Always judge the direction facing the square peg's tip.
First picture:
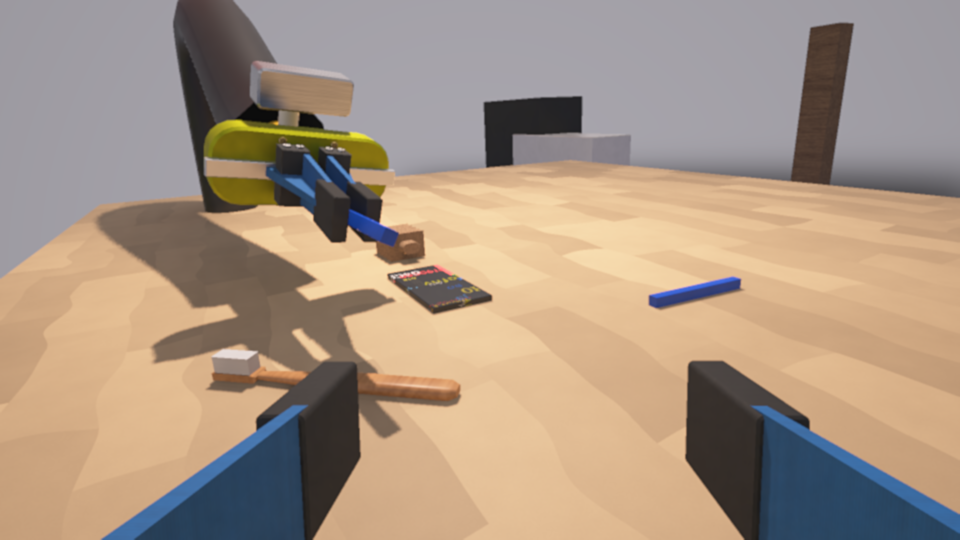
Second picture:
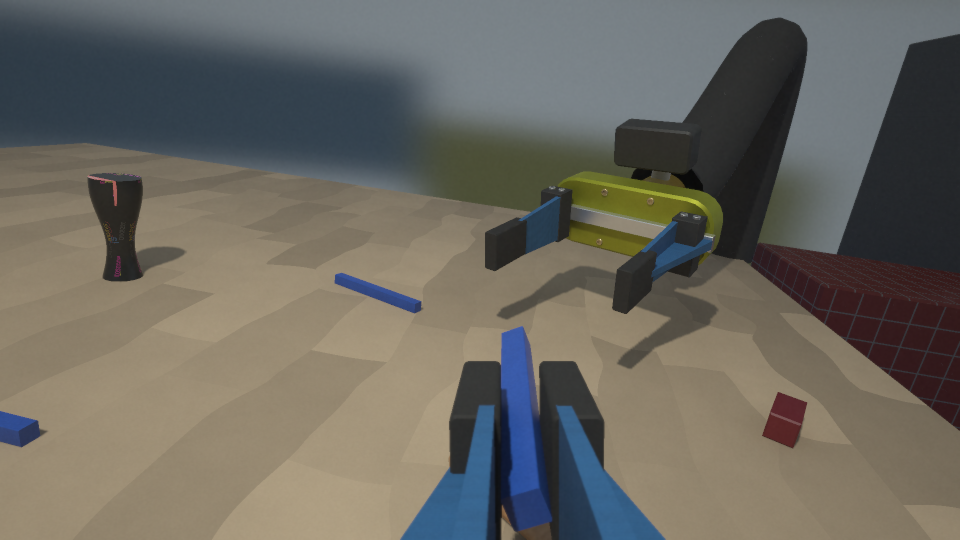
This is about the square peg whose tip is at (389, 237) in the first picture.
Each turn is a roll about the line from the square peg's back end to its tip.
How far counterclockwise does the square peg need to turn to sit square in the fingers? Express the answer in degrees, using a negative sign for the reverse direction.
20
